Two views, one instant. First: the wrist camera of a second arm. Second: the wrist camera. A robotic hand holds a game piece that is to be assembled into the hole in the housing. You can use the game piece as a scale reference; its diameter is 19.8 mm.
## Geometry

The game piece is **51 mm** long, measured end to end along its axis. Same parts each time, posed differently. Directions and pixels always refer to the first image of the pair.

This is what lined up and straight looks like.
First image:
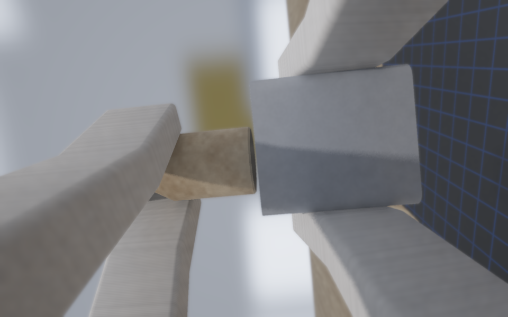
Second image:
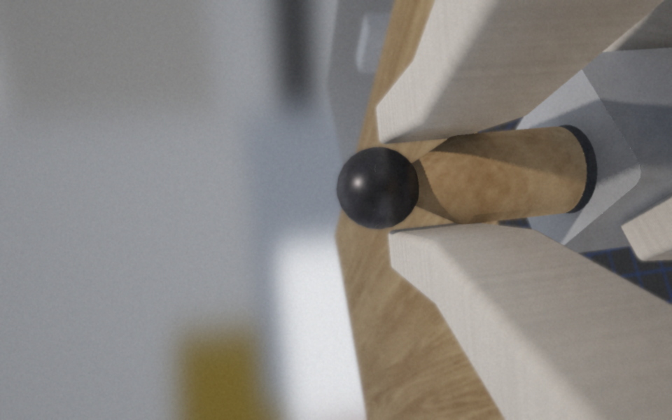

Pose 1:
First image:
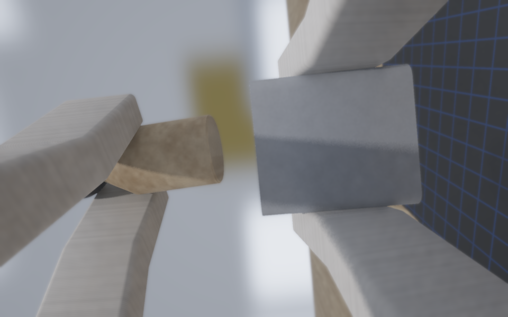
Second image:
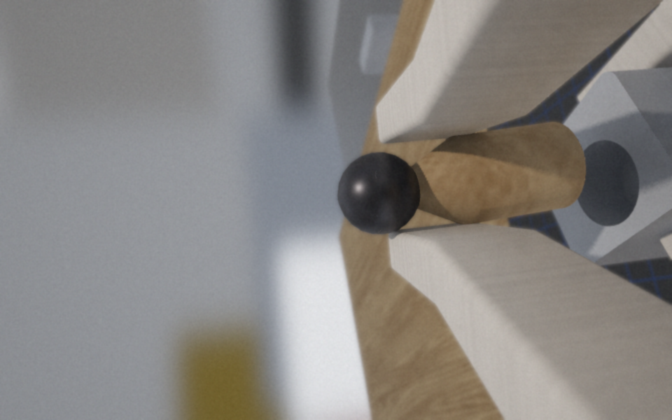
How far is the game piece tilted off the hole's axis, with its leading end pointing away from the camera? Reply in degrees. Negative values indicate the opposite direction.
-1.0
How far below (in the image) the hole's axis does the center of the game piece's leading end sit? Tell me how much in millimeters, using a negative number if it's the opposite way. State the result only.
-4.3

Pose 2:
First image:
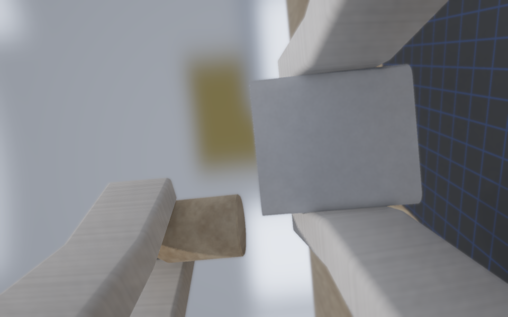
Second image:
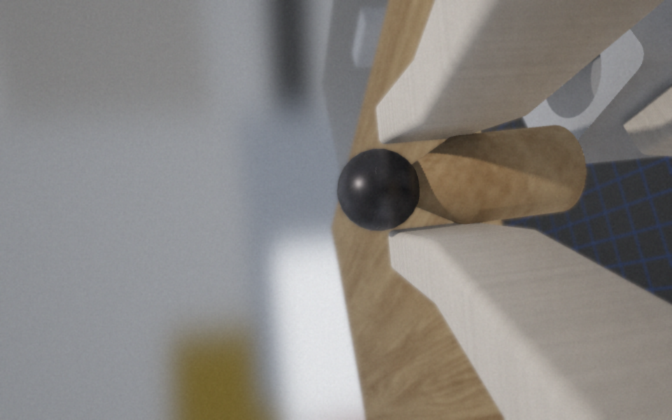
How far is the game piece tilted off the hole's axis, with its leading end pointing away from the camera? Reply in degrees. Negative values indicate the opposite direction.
-0.7
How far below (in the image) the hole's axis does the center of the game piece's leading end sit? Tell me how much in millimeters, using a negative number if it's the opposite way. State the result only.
19.3

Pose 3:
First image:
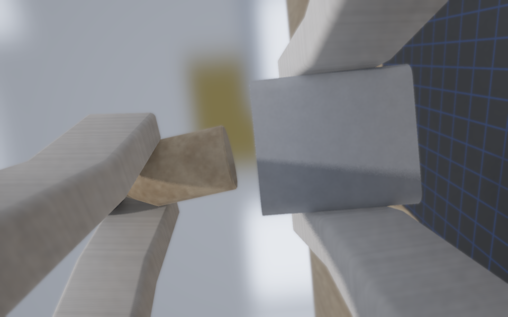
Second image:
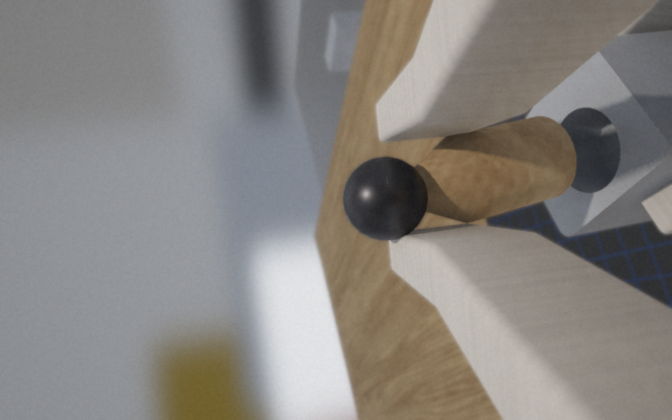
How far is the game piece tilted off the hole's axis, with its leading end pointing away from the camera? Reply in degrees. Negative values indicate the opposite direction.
2.1
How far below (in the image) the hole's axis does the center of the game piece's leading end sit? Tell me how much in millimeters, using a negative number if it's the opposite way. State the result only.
-1.6
